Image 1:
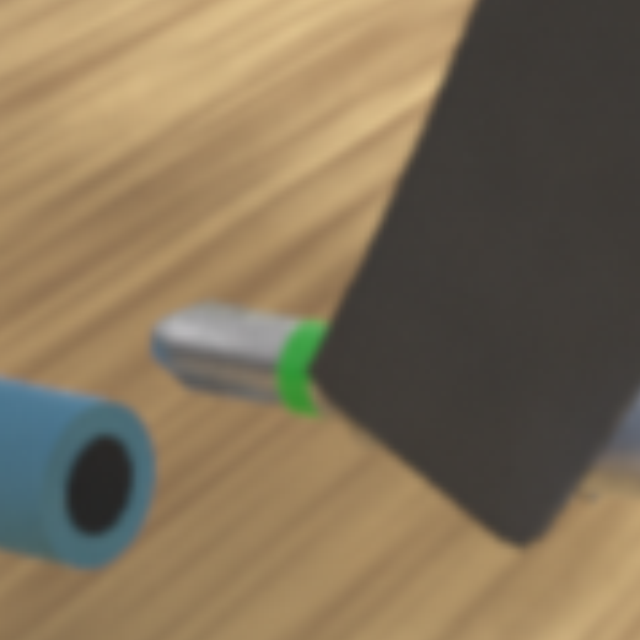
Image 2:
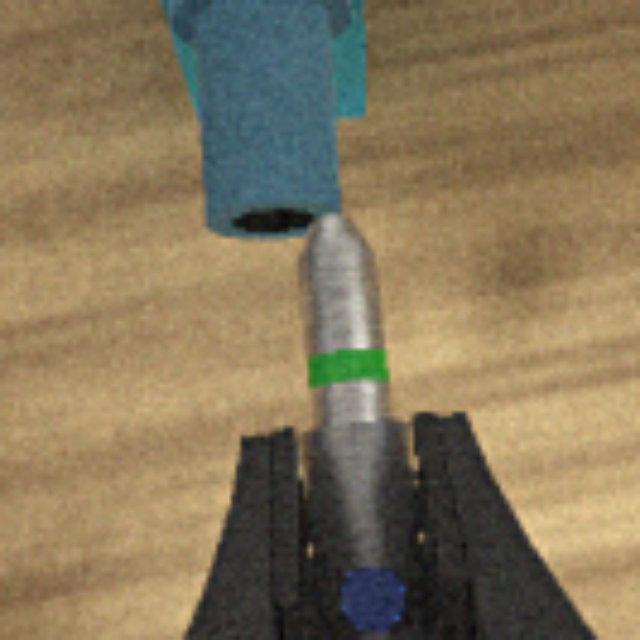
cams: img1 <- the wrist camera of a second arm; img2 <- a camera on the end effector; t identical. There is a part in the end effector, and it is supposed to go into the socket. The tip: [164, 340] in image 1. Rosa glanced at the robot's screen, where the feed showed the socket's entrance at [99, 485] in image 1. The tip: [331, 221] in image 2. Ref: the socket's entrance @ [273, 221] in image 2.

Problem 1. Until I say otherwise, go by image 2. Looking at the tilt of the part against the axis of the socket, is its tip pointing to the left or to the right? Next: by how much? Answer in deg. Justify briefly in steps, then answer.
Tip at [331, 221]
30 mm back along its center line: [375, 619]
If it were straight, that would be at [358, 621]
The difference has a component of 16.6 px to the right
At about 13.62 px/mm, that's 16.6 / 13.62 = 1.2 mm
Its back end leans asin(1.2 / 30) = 2° that way, so its tip points to the left
Final answer: Left, 2 degrees
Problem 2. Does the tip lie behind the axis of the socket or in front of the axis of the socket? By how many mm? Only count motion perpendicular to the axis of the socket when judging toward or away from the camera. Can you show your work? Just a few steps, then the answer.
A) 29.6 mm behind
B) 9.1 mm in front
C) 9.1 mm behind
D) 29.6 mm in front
Image 2: tip at [331, 221], socket at [273, 221]
Image 1: tip at [164, 340], socket at [99, 485]
Let g be the gap along the axis, d the offset away from image 2's camera, and s the offset to the right in image 2
s ≈ 4.5 mm
In image 2 it looks 0.3 mm out along the axis: 0.96 g + 0.28 d = 0.3
In image 1 it looks -10.1 mm across the axis (down is positive): 0.86 d - 0.5 s = -10.1
Solving: g = 3.0 mm, d = -9.1 mm
Final answer: B
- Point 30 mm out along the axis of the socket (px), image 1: [497, 572]
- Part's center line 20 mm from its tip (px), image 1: [436, 392]
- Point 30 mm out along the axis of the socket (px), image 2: [297, 592]
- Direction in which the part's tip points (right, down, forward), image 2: [-0.11, -0.99, 0.12]
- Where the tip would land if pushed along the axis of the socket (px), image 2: [329, 184]
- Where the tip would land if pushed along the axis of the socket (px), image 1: [127, 332]
